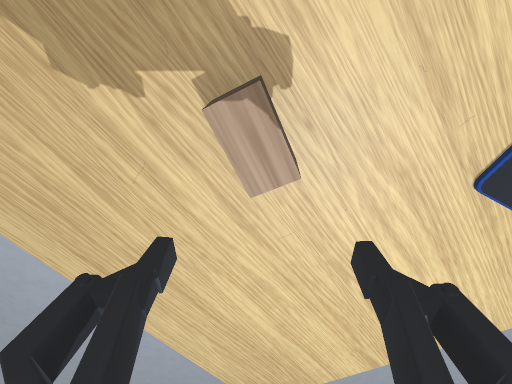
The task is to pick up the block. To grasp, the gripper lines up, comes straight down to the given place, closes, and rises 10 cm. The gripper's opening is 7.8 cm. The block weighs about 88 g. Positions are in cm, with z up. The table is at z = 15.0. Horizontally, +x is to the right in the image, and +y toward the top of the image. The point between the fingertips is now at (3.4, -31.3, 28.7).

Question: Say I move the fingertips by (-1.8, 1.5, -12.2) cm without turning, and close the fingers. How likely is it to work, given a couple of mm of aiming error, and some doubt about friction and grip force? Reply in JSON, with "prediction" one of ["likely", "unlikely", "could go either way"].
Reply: {"prediction": "could go either way"}
